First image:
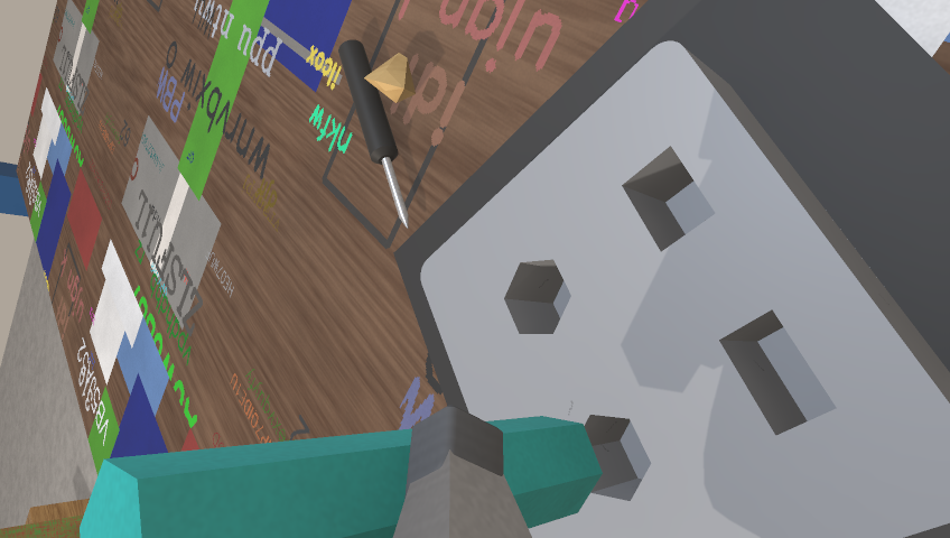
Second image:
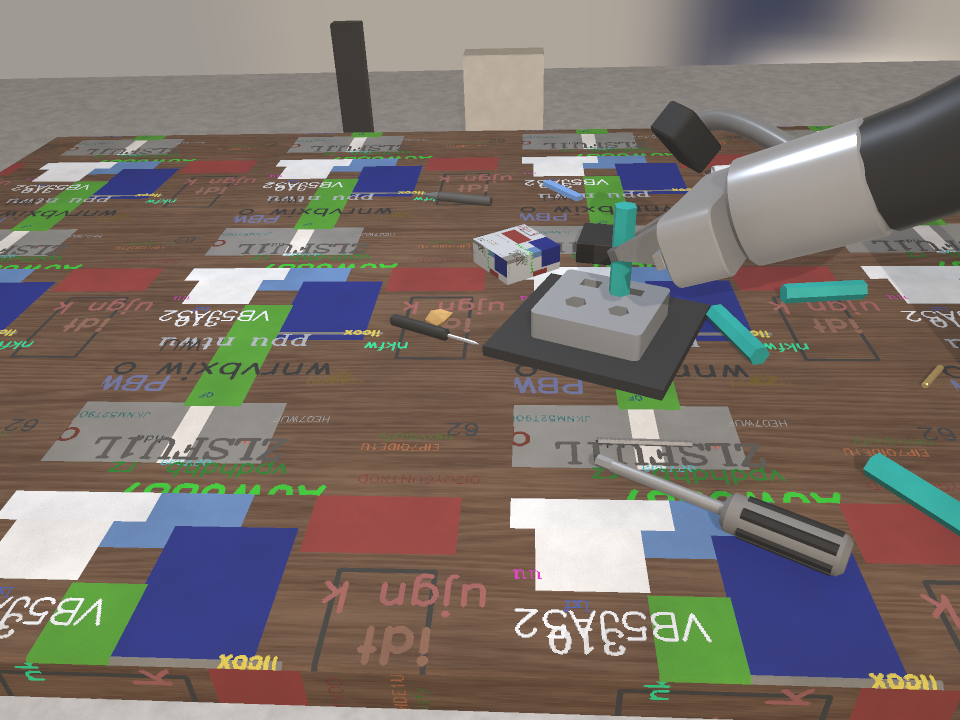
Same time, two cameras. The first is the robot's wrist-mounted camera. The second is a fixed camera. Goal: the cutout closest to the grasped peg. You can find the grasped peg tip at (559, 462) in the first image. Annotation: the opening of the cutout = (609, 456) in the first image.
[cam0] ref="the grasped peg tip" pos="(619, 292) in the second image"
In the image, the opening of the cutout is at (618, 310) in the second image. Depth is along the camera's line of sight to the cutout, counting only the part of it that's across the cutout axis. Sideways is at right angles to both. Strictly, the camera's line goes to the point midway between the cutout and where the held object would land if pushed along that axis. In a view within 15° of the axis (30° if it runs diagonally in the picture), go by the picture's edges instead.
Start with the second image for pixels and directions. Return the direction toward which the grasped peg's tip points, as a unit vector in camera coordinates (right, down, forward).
[0.02, 0.85, 0.52]
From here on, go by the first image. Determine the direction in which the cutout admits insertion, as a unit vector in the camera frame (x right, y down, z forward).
[0.68, 0.10, 0.72]
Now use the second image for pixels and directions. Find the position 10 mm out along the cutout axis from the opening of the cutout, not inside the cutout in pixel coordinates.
(619, 298)
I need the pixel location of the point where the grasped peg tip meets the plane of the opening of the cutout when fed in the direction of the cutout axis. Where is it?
(617, 310)
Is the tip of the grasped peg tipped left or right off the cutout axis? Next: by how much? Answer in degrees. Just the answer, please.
left, 0.2°
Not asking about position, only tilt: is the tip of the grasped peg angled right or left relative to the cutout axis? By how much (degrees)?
left, 0.2°
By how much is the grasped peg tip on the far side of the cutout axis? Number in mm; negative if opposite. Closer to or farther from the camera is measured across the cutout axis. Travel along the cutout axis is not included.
+0.5
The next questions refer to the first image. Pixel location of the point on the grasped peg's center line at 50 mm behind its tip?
(257, 523)
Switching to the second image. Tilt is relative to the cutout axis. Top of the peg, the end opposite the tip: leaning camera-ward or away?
Away
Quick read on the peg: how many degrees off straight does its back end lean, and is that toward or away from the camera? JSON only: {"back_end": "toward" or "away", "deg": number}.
{"back_end": "away", "deg": 1.6}
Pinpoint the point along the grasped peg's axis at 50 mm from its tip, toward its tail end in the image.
(624, 223)
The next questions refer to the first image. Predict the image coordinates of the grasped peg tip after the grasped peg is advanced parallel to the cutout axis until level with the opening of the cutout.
(609, 451)
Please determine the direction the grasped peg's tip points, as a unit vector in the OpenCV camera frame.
[0.67, 0.12, 0.74]
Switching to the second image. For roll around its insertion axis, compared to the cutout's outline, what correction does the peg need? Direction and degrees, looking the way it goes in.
Counterclockwise 3.2°
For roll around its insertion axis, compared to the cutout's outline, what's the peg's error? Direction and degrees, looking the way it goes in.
Clockwise 3.2°
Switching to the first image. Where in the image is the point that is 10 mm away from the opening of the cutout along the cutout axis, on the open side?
(576, 464)
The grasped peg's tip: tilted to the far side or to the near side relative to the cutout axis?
far side
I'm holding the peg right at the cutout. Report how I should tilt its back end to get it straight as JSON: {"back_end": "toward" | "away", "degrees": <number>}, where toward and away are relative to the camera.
{"back_end": "away", "degrees": 1.5}
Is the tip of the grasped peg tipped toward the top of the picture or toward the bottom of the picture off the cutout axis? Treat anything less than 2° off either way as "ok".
ok
